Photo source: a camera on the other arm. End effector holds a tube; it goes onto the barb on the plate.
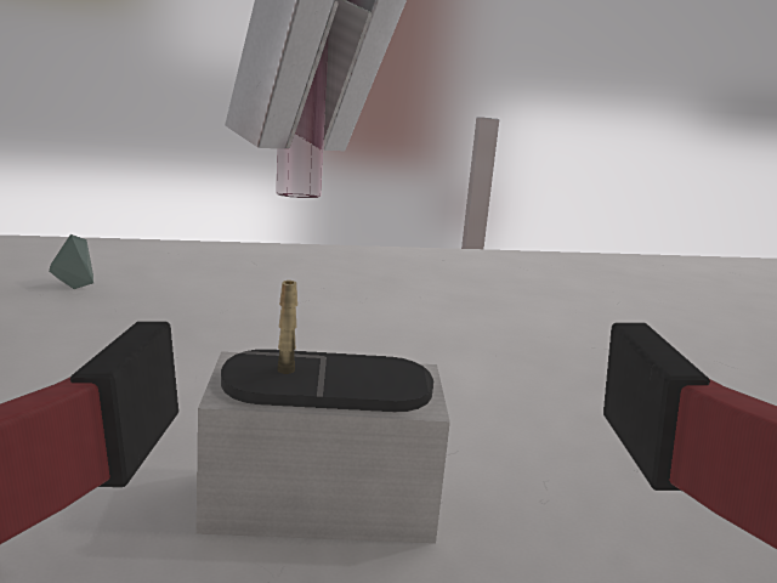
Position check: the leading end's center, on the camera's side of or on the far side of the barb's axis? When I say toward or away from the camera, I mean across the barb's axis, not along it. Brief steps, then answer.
Leading end at (298, 195), barb at (289, 282)
Gap along the axis ≈ 21.2 mm
Pushed straight on, it lands at (294, 293)
Its miss has a component of 10.5 px towards the camera
Scale that way ≈ 1.78 px/mm
Offset = 10.5 / 1.78 = 5.9 mm
Answer: Camera's side

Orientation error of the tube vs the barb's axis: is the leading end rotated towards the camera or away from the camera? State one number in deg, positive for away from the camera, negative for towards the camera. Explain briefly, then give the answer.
If it were straight, the tube would be seen about 75° from end-on
It's seen about 84° from end-on
Its back end leans 84 - 75 = 9° away from the camera, so its leading end points towards the camera
Answer: -9

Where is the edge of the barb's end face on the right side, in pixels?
(296, 283)

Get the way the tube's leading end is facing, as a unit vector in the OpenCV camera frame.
[-0.07, 0.97, 0.23]
